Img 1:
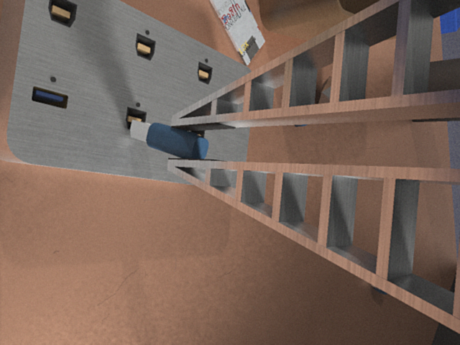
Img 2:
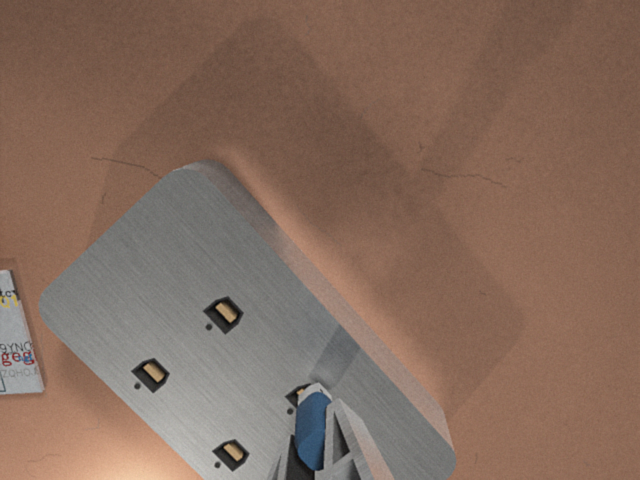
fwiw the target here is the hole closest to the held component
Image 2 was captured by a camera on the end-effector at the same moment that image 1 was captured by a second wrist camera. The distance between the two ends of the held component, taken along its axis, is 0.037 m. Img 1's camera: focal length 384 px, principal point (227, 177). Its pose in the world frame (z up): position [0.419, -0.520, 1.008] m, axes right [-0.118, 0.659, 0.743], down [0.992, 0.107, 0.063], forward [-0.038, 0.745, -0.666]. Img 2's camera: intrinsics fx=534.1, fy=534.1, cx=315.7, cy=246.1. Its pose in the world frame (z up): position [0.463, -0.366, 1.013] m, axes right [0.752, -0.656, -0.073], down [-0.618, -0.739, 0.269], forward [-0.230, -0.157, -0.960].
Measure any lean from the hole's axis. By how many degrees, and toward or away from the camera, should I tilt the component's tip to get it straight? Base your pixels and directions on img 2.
13 degrees, toward the camera.
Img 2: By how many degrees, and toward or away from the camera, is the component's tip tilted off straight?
13 degrees, away from the camera.
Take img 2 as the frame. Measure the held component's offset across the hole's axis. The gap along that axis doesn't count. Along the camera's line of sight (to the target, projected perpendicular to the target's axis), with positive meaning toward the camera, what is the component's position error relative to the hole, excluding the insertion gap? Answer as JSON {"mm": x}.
{"mm": 3.0}
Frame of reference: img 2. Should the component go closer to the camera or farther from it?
Farther
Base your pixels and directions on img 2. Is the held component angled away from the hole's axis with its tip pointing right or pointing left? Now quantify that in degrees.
Left, 3°
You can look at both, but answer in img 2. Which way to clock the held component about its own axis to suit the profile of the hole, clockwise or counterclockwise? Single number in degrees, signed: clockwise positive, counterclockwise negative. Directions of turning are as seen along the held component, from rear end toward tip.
2
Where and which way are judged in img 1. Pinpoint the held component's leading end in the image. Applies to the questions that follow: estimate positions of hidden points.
(137, 129)
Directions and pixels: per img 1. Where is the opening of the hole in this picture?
(135, 120)
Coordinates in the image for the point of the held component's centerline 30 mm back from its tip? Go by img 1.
(186, 145)
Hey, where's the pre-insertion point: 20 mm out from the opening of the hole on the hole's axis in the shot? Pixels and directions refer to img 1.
(165, 118)
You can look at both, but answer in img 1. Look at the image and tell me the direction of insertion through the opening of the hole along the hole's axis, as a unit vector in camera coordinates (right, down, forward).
[-0.74, -0.06, 0.67]
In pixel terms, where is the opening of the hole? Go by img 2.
(306, 399)
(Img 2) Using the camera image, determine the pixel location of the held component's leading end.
(316, 396)
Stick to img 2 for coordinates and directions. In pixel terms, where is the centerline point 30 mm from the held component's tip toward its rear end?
(318, 438)
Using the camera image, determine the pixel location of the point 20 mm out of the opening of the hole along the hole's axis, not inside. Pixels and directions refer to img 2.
(299, 438)
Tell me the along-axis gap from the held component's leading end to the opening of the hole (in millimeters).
2.5 mm
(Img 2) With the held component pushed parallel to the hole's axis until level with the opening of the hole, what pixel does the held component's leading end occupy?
(316, 392)
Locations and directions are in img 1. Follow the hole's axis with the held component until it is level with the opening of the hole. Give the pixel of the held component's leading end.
(134, 129)
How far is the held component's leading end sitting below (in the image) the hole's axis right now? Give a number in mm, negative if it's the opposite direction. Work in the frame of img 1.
4.0
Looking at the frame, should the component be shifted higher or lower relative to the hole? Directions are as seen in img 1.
Higher
